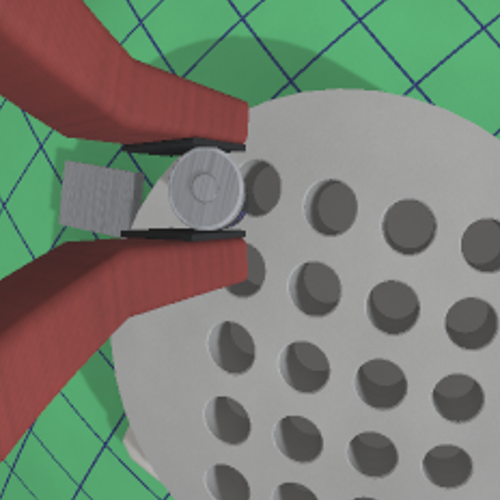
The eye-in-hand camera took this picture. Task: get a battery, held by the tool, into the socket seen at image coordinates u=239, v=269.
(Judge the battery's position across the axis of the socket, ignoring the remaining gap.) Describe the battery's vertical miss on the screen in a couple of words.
Too far up
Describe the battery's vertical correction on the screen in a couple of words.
Move it down
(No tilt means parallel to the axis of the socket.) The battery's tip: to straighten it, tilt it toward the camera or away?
Toward, by 17°.
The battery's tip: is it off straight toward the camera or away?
Away, by 17°.
